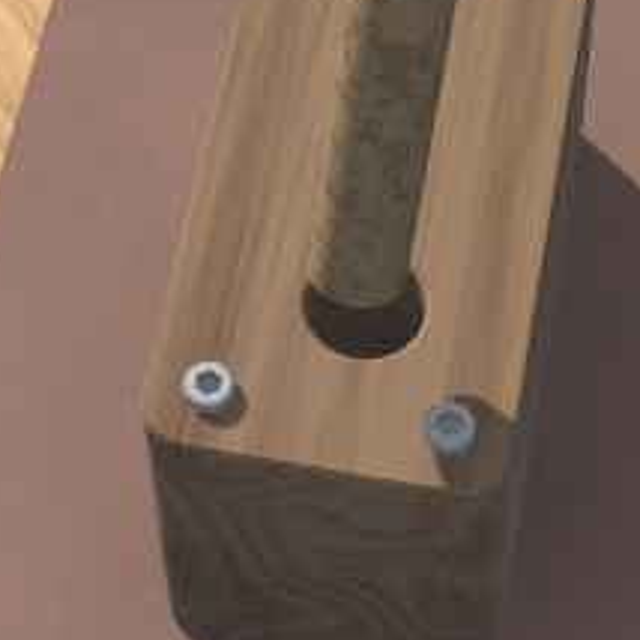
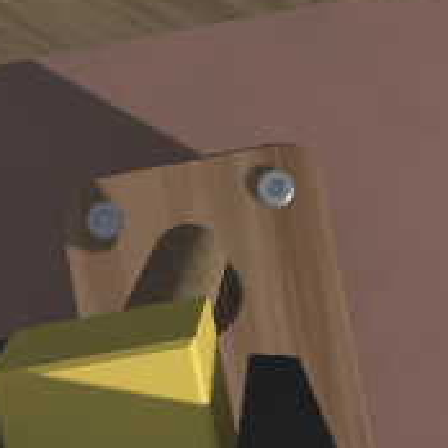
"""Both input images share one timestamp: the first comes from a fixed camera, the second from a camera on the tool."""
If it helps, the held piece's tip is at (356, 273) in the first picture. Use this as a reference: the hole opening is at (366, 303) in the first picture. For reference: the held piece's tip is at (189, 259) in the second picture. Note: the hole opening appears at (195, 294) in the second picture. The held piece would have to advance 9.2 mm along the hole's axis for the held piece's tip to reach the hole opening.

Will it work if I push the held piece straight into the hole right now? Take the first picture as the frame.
Not yet. Swing the held piece's tail end 8° left and 19° closer to the camera, pivoting on its tip. Move the held piece 0.8 mm right and 2.4 mm farther from the camera. Then slide it straight in.
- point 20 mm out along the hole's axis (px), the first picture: (365, 177)
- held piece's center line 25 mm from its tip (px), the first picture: (397, 26)
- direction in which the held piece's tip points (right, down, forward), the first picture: [-0.11, 0.83, 0.55]
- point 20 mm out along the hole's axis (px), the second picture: (182, 266)
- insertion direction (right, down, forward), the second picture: [0.03, 0.06, 1.00]
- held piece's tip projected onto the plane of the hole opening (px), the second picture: (194, 272)
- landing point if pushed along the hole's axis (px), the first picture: (357, 328)
